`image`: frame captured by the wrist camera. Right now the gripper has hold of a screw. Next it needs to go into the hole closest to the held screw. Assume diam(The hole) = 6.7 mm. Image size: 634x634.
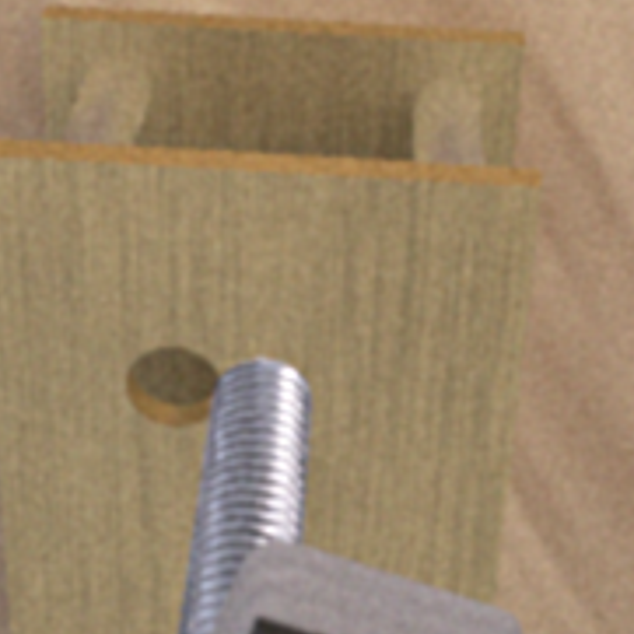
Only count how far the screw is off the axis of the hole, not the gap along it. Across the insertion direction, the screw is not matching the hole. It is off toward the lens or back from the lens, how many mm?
Toward the lens, 10 mm.
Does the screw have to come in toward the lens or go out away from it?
out
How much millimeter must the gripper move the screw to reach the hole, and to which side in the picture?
6 mm to the left
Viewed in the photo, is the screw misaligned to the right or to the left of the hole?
Right
